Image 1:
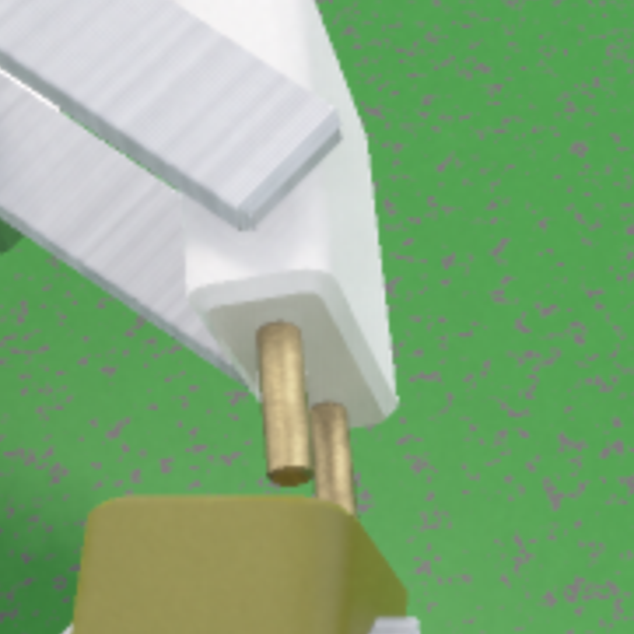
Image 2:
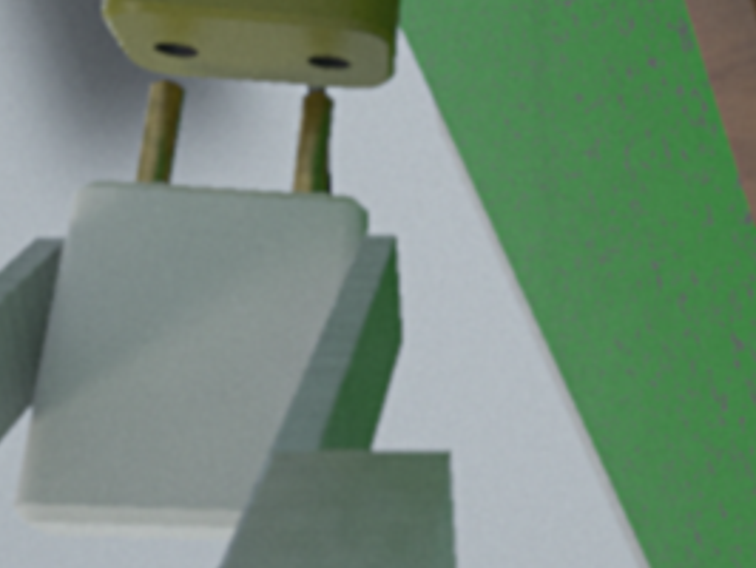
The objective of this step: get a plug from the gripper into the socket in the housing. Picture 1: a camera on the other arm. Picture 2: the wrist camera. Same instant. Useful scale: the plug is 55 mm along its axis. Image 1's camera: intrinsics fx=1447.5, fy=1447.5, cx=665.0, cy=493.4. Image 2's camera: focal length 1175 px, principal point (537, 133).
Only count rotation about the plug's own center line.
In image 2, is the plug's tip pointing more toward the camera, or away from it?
away
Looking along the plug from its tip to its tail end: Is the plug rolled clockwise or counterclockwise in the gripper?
counterclockwise
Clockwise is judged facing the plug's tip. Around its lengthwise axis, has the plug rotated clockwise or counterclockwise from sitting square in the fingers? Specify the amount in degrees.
counterclockwise, 9.8°
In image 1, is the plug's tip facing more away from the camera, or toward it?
toward
